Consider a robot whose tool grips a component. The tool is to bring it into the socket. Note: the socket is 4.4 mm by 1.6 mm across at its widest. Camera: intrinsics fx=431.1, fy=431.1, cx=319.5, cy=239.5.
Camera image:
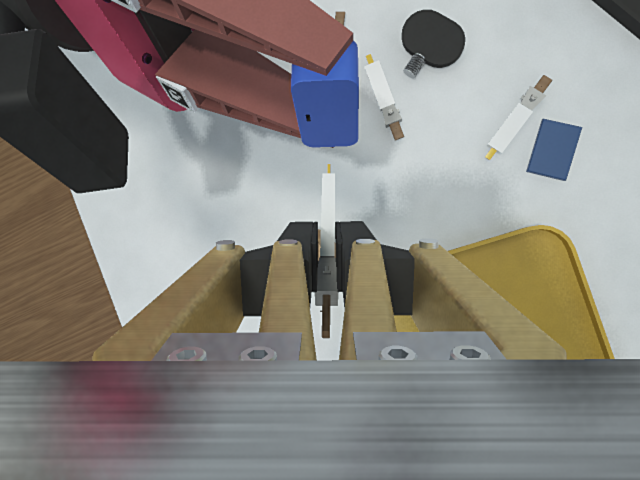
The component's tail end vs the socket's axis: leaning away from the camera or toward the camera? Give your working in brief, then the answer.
If it were straight, the component would be seen about 62° from end-on
It's seen about 50° from end-on
Its tail end leans 62 - 50 = 12° toward the camera, so its tip points away from the camera
Answer: toward

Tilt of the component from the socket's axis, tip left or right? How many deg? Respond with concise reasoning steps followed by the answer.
Tip at (329, 167)
50 mm back along its center line: (326, 294)
If it were straight, that would be at (328, 303)
The difference has a component of 3.0 px left
At about 3.16 px/mm, that's 3.0 / 3.16 = 0.9 mm
Its tail end leans asin(0.9 / 50) = 1° that way, so its tip points right
Answer: right, 1 degree

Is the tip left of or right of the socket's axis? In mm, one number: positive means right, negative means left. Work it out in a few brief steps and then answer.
Tip at (329, 167), socket at (308, 118)
Gap along the axis ≈ 19.9 mm
Pushed straight in, it lands at (329, 120)
Its miss has a component of 20.8 px right
Scale that way ≈ 2.65 px/mm
Offset = 20.8 / 2.65 = 7.8 mm
Answer: 7.8

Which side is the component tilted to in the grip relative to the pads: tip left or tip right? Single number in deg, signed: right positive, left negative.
1
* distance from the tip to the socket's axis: 8.0 mm
